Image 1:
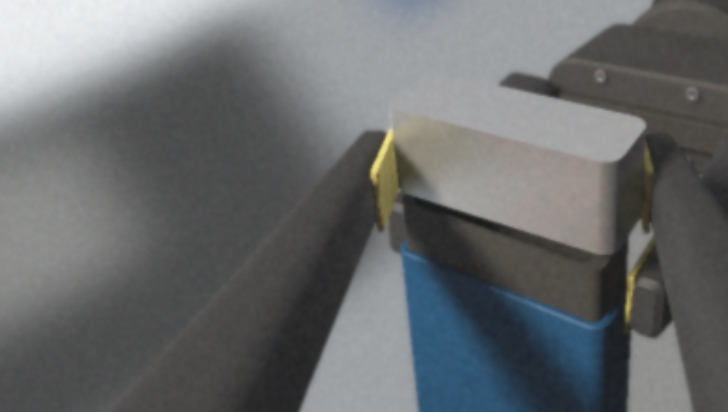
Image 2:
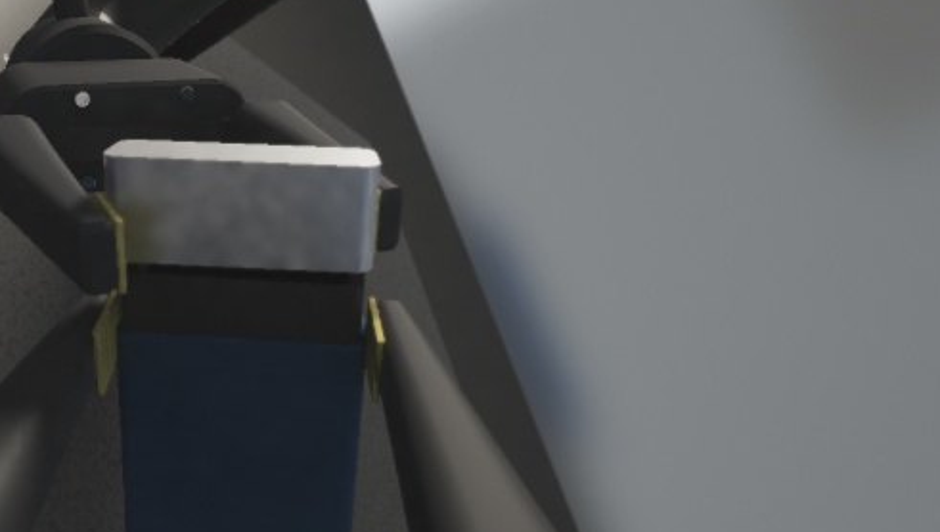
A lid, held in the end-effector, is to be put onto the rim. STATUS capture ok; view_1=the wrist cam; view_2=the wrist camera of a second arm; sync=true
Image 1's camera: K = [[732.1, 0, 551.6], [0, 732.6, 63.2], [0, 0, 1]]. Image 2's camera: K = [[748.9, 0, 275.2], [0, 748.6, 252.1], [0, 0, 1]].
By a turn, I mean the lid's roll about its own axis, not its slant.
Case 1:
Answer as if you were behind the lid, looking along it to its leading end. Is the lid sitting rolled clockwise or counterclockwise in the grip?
clockwise
